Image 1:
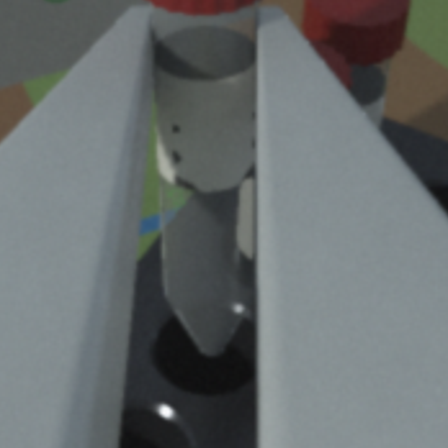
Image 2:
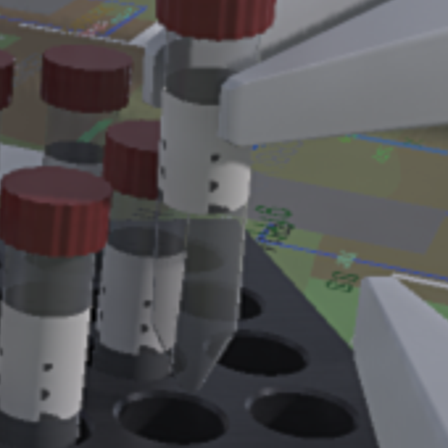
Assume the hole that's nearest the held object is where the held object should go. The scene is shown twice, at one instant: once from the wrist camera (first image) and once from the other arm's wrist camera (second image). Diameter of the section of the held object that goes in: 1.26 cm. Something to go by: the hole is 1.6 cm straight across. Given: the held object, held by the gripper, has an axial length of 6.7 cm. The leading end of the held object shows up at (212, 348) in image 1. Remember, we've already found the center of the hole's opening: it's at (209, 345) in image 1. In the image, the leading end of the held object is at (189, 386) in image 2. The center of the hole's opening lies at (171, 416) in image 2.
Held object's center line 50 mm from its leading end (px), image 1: (205, 46)
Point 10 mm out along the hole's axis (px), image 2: (179, 356)
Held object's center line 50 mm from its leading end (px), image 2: (210, 79)
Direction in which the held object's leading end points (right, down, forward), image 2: [0.01, 0.84, 0.54]
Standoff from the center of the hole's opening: 4.0 mm
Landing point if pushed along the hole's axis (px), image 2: (186, 410)
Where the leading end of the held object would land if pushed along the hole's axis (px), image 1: (211, 365)

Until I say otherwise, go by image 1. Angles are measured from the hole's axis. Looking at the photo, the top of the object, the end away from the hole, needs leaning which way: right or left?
right

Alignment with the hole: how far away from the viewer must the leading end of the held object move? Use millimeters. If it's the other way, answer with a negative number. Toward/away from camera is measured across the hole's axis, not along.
3.5

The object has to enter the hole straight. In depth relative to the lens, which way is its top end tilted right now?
Away from the lens

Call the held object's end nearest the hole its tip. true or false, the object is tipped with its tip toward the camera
true
